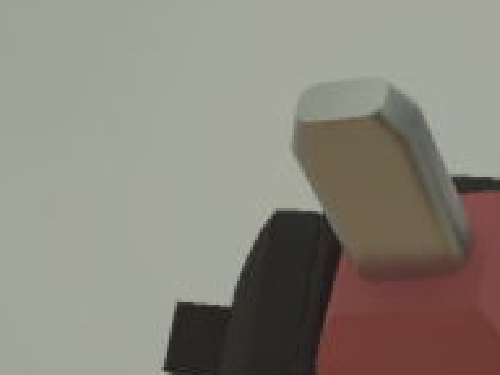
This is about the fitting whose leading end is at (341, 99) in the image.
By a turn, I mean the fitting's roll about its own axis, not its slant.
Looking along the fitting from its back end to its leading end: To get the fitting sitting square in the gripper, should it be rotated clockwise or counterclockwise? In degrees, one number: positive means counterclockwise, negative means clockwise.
6.8

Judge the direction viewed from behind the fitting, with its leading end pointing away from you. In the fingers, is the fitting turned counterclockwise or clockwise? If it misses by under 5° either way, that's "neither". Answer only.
clockwise

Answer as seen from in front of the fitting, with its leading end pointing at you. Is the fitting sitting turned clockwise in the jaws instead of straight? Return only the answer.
no

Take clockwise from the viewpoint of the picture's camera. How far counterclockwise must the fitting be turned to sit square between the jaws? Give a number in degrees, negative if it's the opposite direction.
-6.8
